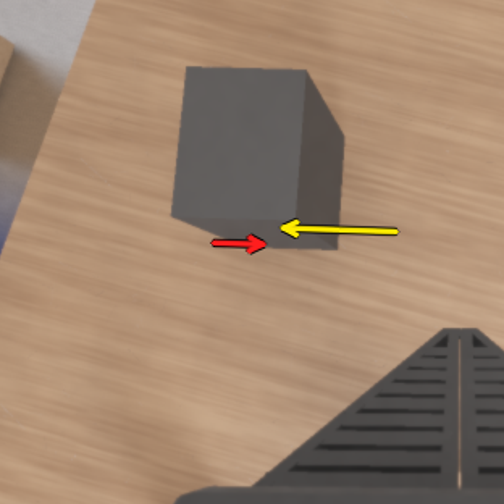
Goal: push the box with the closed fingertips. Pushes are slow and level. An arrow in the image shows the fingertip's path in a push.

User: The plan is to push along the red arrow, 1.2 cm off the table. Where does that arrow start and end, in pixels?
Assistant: From (214, 242) to (262, 244)

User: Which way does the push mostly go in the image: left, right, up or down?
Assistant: right

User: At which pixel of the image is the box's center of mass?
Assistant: (271, 170)

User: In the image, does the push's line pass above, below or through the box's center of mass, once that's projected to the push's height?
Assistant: Below it

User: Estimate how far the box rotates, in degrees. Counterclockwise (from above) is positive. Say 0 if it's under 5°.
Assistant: 19
